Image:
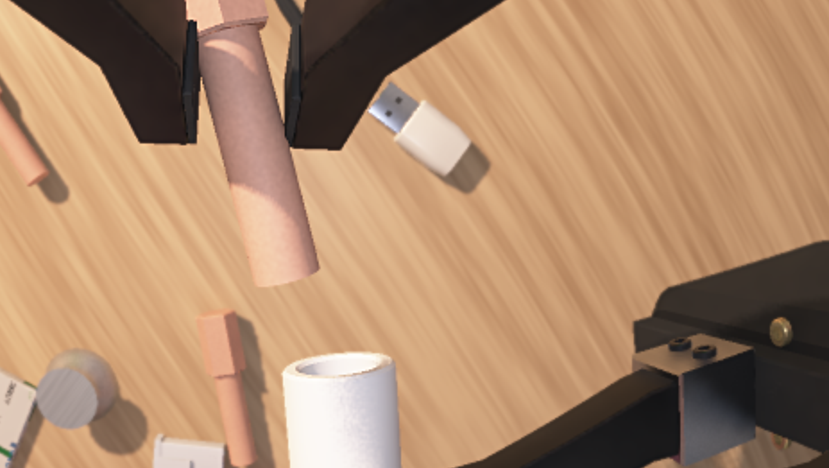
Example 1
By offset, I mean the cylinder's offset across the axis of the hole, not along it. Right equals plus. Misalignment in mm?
-5.3 mm
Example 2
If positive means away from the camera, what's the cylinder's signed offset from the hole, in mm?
+8.9 mm
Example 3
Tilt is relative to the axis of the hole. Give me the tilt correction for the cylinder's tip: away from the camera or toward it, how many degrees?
Toward the camera, 5.2°
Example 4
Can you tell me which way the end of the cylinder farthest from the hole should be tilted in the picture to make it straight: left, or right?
Right
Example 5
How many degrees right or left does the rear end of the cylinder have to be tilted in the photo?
8.5° right.
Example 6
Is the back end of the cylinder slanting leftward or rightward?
It slants leftward.
